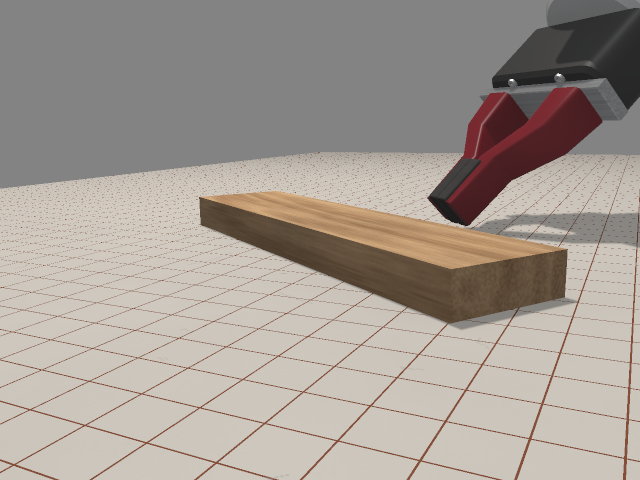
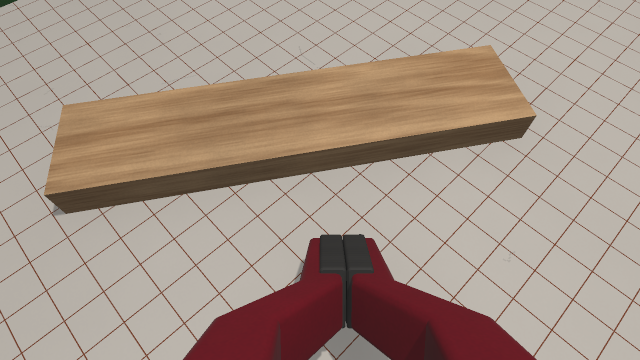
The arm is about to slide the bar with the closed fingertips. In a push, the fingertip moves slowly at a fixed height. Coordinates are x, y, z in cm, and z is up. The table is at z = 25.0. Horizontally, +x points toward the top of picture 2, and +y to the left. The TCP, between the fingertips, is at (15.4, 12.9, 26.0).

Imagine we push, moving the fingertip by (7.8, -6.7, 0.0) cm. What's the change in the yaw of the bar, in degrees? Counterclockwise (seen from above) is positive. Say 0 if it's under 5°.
12
